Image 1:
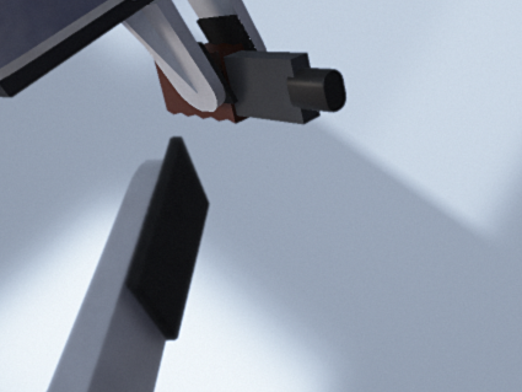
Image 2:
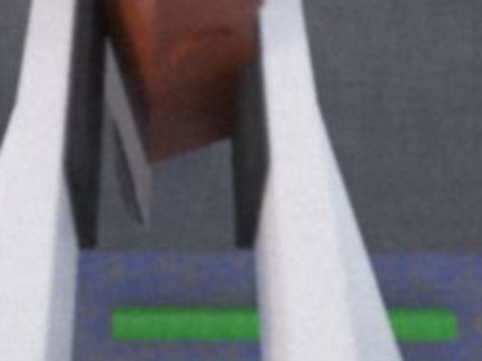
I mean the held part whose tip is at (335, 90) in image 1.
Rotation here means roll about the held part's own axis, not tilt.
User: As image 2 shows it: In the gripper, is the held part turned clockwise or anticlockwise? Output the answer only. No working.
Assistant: Anticlockwise
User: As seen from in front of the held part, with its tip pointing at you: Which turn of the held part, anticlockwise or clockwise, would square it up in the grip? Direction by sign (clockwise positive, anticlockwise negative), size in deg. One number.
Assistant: -18
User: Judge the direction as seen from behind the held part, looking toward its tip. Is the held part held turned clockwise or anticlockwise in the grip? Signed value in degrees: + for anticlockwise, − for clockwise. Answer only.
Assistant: 18
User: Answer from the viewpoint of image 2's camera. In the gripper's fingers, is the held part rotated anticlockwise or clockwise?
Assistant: Anticlockwise
